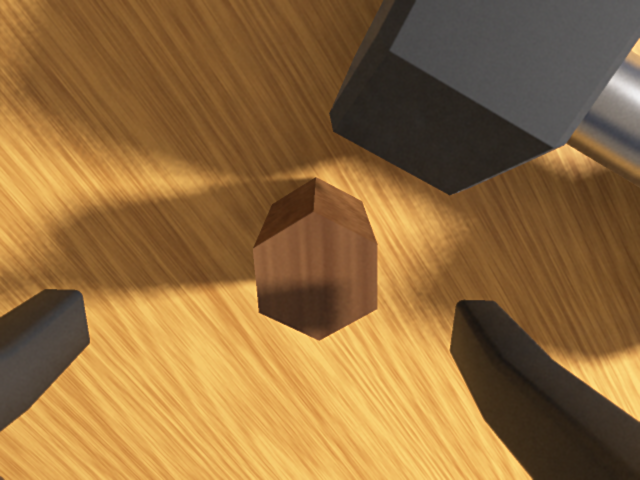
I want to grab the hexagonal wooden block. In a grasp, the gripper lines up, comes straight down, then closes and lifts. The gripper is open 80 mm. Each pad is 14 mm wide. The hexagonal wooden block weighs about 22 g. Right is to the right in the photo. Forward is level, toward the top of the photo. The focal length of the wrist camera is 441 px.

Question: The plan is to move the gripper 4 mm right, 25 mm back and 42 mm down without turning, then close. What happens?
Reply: The fingers miss it, and close on air.
